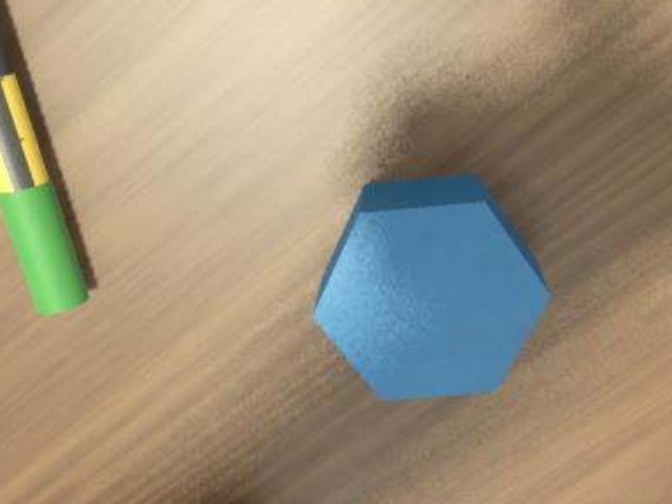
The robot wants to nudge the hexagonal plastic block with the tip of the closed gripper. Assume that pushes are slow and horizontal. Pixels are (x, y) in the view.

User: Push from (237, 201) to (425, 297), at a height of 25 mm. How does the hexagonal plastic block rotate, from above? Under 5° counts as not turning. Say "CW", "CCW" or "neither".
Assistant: neither

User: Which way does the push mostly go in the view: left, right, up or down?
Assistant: right
